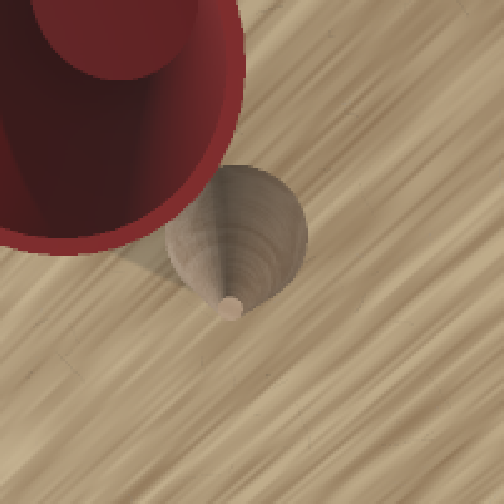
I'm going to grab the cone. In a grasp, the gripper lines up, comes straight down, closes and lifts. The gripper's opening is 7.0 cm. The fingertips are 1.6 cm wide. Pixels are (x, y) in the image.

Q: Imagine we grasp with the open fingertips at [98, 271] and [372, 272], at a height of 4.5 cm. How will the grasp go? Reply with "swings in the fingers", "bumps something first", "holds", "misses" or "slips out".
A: holds
